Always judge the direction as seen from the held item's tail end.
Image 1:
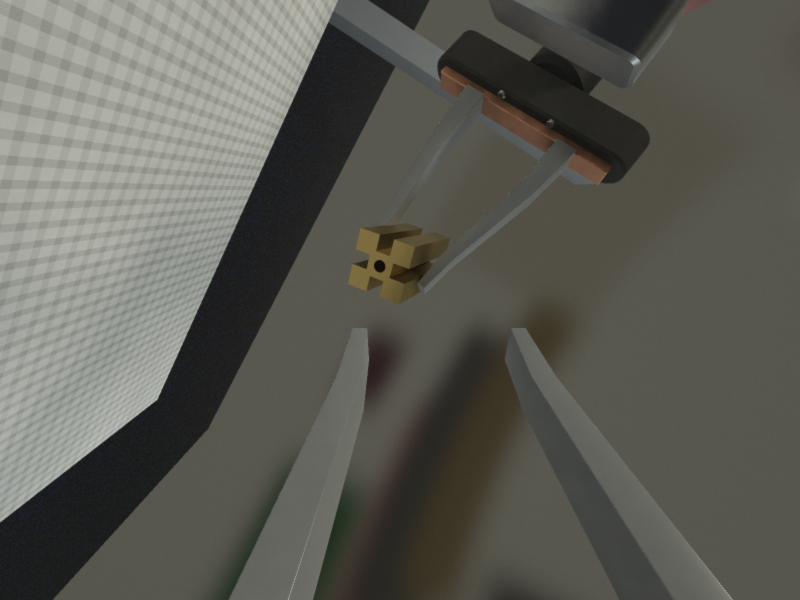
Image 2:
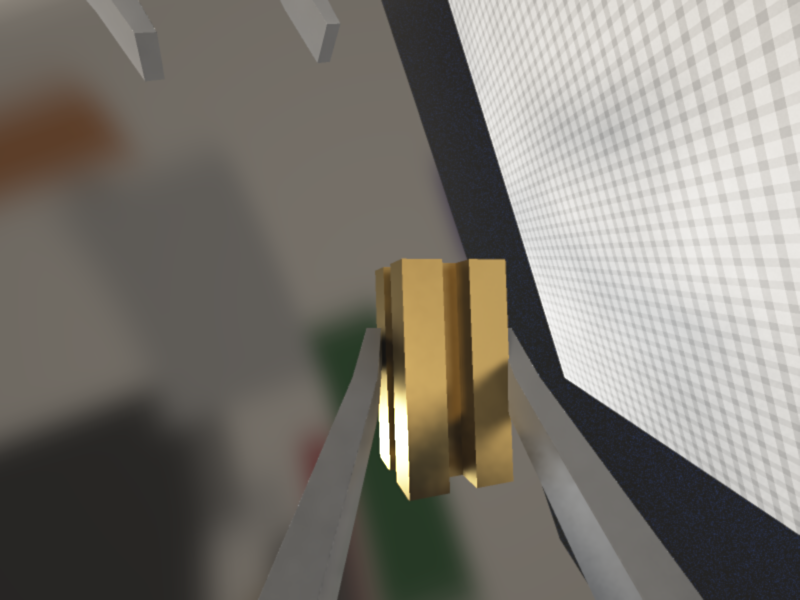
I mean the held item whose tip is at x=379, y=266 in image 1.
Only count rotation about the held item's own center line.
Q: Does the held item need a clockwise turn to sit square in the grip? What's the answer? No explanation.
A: No
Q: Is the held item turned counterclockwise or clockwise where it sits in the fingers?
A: Clockwise
